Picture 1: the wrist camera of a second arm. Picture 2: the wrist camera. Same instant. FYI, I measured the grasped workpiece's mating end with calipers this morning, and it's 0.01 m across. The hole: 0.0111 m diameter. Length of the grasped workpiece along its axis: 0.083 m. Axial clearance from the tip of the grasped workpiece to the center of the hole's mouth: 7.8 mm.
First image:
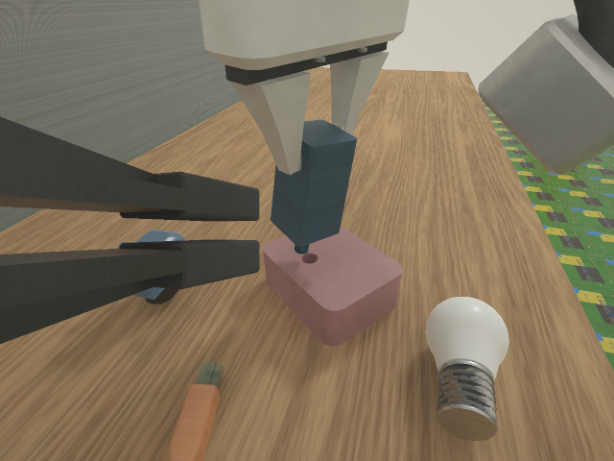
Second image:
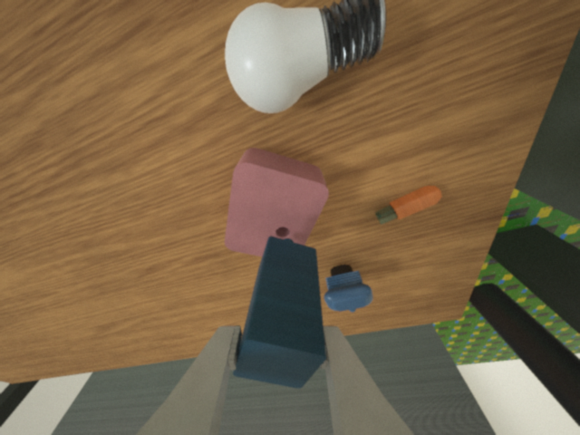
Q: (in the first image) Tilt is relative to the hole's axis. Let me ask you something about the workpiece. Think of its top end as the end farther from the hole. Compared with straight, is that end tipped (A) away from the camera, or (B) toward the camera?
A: B
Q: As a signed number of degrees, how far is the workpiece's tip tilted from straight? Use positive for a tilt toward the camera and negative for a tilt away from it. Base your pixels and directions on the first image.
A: -2°
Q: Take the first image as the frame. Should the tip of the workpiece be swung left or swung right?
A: It should be swung right.
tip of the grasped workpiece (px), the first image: (301, 249)
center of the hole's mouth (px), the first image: (309, 258)
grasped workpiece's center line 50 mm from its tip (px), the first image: (310, 185)
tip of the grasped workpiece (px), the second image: (287, 242)
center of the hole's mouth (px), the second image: (282, 232)
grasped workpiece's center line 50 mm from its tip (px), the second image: (282, 296)
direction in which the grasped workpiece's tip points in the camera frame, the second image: [0.05, -0.49, 0.87]
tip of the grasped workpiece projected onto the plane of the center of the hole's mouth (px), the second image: (287, 236)
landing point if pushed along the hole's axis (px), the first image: (301, 259)
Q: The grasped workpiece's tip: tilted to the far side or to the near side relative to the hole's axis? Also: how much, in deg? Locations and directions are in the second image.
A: far side, 8°
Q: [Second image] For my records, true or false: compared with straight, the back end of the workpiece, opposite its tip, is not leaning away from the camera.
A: True
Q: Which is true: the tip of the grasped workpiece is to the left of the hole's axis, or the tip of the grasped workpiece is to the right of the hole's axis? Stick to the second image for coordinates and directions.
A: right
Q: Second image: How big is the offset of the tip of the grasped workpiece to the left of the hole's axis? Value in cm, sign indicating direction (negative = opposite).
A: -0.43
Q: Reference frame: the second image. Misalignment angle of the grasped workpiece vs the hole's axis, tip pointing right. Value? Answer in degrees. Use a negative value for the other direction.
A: 3
